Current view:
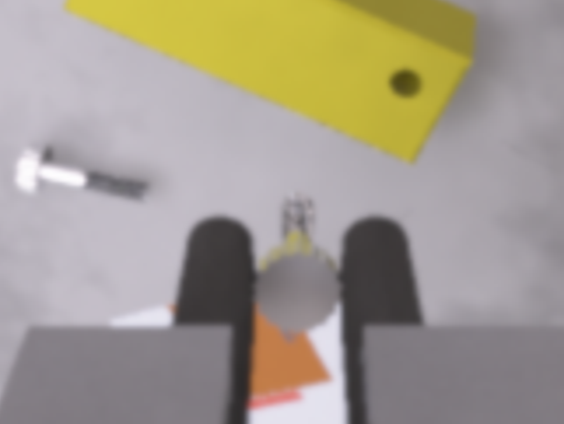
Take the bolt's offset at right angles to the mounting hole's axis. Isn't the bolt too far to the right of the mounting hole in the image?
No

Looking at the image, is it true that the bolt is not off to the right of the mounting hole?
Yes

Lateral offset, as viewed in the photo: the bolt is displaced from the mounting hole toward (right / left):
Left

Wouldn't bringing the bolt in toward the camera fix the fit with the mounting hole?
Yes

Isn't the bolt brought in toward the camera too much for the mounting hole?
No

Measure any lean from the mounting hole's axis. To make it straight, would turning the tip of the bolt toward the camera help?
Yes

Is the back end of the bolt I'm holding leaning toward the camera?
Yes.

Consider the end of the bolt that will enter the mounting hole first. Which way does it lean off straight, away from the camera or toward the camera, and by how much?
Away from the camera, 16.3°

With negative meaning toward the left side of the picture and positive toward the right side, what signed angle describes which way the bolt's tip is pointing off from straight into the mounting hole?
-7.5°

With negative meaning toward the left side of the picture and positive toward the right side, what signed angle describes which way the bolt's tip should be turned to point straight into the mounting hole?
+7.5°
